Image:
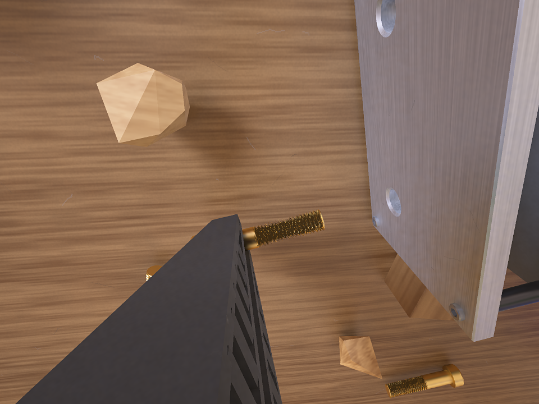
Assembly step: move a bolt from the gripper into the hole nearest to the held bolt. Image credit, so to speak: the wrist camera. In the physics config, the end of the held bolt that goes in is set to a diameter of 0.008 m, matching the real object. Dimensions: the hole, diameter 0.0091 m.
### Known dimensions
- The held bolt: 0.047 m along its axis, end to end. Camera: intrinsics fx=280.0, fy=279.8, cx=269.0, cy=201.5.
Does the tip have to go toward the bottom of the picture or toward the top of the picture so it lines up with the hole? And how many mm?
Down, 0.4 mm
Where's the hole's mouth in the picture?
(393, 201)
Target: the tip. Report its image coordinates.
(321, 219)
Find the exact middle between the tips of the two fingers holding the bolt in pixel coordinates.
(231, 236)
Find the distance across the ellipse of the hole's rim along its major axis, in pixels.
26 px
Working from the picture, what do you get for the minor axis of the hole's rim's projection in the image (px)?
11 px
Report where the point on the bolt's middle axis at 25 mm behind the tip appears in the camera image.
(253, 237)
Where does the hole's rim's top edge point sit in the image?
(389, 189)
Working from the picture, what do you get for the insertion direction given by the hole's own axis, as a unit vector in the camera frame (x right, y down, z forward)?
[0.97, -0.26, -0.01]
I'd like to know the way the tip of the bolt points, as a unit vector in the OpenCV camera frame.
[0.97, -0.26, -0.01]
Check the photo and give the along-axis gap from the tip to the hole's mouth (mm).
26.0 mm
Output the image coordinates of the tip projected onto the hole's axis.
(322, 220)
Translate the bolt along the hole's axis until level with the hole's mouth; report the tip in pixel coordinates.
(392, 200)
